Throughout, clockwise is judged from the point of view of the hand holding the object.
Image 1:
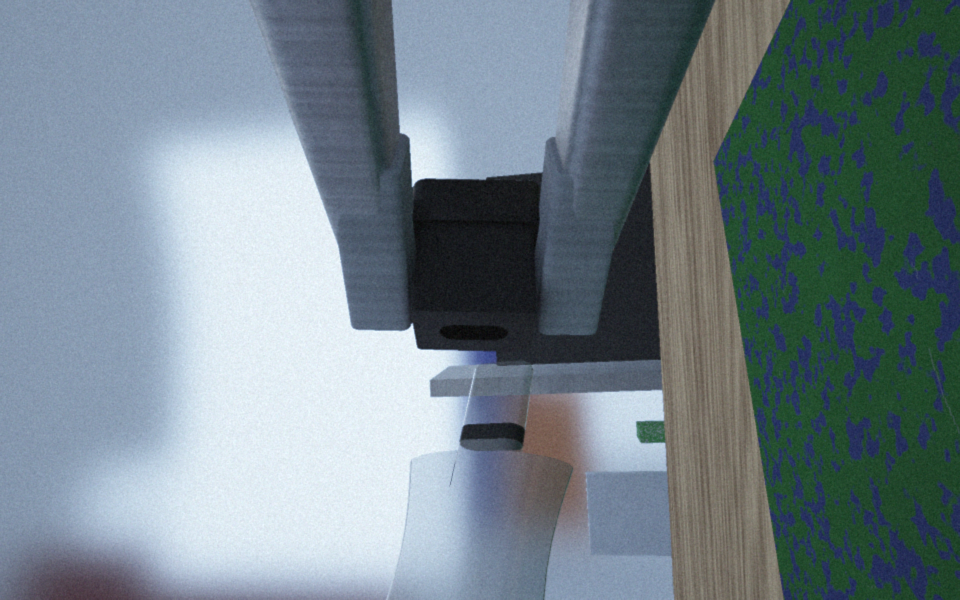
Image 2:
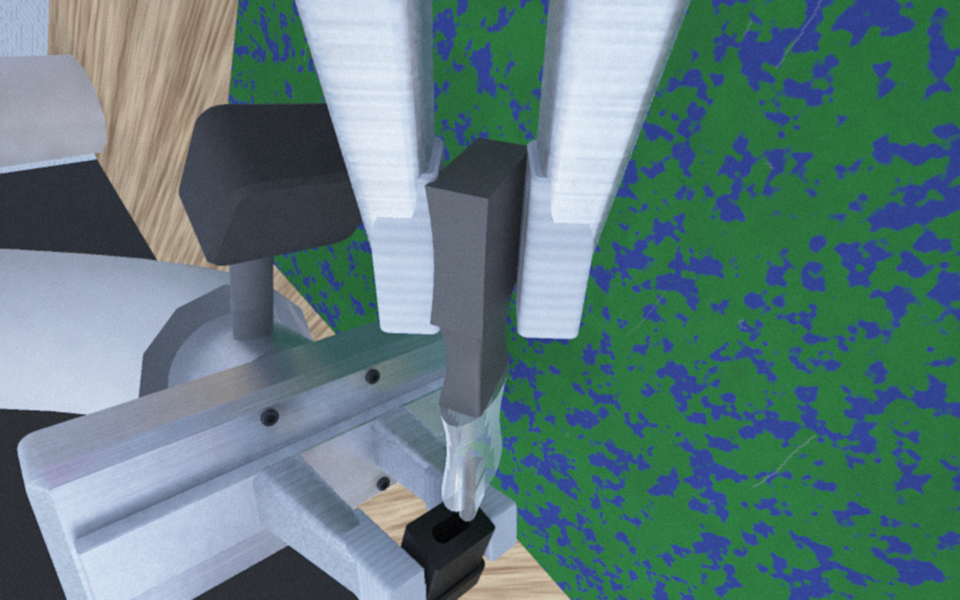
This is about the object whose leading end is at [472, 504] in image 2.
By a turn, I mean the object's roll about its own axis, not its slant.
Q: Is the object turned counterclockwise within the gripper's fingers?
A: no
